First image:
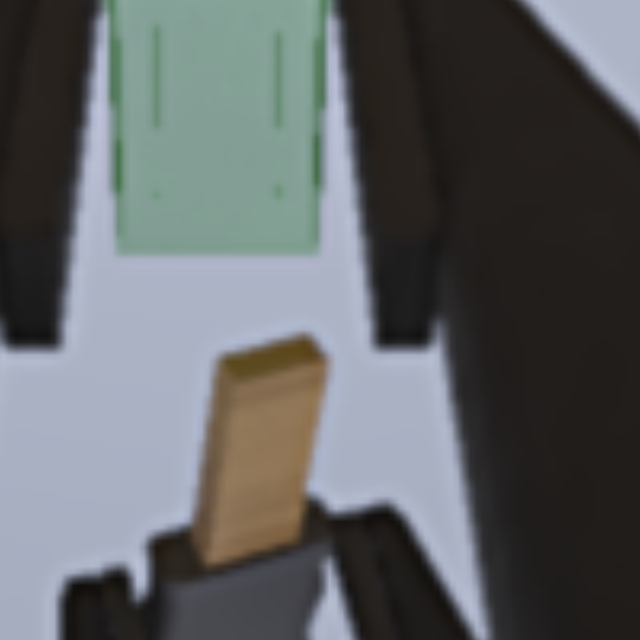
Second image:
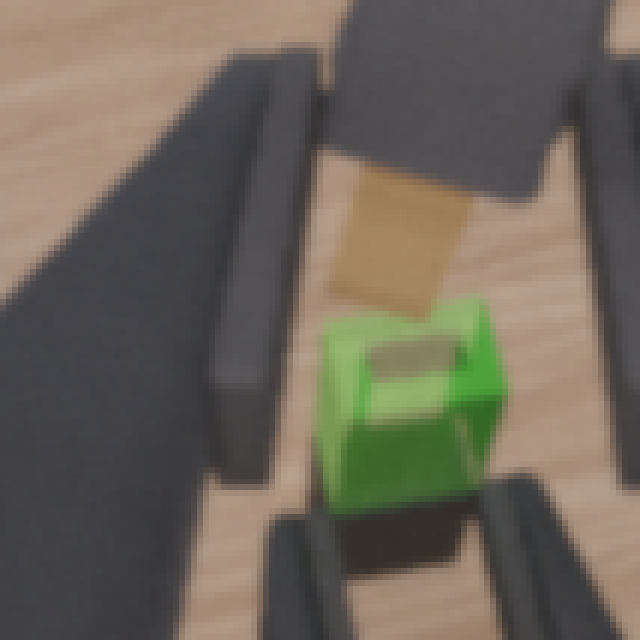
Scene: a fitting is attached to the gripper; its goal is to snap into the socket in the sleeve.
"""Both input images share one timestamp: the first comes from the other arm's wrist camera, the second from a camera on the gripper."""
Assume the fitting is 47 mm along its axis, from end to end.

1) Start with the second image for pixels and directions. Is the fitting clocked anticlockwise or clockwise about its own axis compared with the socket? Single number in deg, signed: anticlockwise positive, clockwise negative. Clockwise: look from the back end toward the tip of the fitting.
-26

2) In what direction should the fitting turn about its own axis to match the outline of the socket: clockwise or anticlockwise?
anticlockwise

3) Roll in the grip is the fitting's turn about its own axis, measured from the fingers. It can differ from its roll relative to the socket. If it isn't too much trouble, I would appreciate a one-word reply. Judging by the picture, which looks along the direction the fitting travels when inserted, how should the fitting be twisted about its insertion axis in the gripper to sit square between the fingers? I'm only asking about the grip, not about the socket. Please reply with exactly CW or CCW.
CCW

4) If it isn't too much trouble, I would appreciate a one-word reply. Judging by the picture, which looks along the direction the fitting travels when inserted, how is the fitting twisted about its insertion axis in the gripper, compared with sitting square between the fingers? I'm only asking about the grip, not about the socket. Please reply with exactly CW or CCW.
CW

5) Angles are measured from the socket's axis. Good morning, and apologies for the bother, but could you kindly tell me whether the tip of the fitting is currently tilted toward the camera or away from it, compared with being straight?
Toward

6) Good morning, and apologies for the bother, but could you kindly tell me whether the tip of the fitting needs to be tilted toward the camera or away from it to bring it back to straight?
Away

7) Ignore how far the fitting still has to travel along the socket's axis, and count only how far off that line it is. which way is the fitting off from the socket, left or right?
left

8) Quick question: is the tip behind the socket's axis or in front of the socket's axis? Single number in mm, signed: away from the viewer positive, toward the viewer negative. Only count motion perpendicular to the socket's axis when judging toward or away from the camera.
-1.5

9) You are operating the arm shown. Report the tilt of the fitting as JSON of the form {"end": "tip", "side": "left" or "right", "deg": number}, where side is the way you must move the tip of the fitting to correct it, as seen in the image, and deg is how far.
{"end": "tip", "side": "right", "deg": 5}

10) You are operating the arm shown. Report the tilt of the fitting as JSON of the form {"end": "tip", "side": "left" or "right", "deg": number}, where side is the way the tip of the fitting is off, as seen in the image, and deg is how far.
{"end": "tip", "side": "left", "deg": 5}
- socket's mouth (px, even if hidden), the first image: (217,213)
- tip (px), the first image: (274,357)
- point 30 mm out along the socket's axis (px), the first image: (217,558)
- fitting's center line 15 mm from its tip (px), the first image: (246,521)
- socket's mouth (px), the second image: (416,356)
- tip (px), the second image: (379,292)
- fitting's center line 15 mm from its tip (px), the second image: (424,161)
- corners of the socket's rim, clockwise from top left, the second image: (362,345), (460,329), (470,368), (371,384)
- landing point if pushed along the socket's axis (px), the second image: (368,369)
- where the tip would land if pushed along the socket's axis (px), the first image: (277,216)

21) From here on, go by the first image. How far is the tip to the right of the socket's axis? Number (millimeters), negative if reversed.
3.4

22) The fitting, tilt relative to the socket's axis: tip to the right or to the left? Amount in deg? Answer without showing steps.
6 degrees right

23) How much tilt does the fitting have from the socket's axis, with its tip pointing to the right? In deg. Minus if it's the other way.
6
